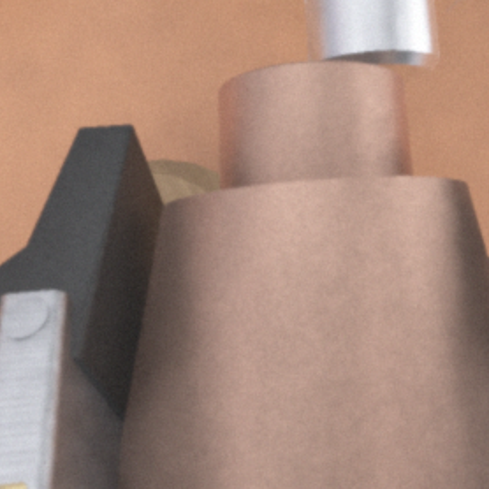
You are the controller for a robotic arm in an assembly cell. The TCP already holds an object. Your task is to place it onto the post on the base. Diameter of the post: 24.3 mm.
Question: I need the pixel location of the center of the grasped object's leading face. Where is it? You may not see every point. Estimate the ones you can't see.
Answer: [312, 89]
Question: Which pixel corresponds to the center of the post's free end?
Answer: [375, 76]
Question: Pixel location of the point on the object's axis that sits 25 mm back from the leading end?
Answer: [321, 248]
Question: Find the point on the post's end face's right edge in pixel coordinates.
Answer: [429, 72]
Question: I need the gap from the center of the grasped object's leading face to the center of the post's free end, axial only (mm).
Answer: 4.1
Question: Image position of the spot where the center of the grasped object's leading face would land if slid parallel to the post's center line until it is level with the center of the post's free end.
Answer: [311, 64]
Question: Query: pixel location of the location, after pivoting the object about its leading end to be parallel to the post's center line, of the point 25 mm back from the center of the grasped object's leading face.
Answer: [322, 248]
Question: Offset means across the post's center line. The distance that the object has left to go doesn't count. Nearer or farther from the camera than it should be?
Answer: nearer
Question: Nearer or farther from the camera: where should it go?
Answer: farther
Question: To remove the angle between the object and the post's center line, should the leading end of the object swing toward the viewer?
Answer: Yes
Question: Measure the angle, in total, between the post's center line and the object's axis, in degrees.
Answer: 5
